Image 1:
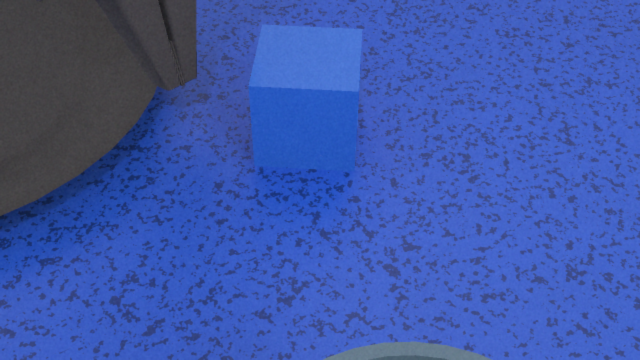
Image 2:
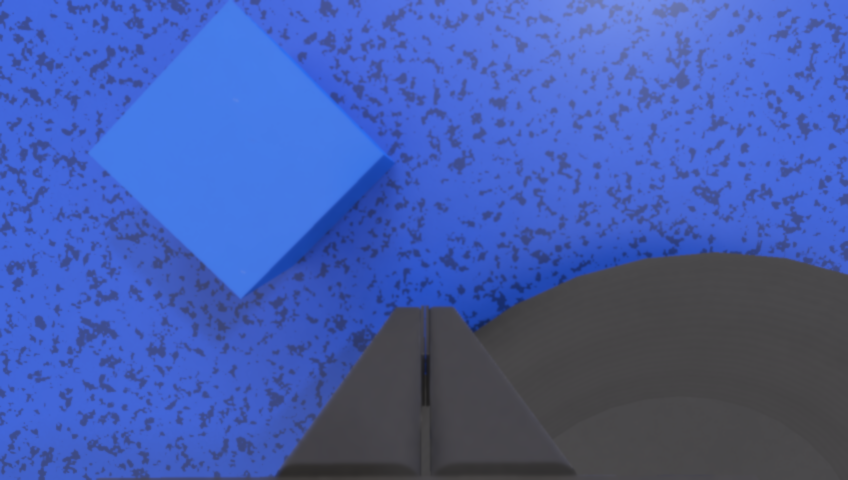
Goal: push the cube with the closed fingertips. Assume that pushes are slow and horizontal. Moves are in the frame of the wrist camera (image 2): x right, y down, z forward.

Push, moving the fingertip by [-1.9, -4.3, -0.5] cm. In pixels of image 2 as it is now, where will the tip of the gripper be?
[345, 154]

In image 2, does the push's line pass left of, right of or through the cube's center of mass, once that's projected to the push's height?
Right of it

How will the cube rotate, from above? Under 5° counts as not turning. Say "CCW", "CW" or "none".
CCW
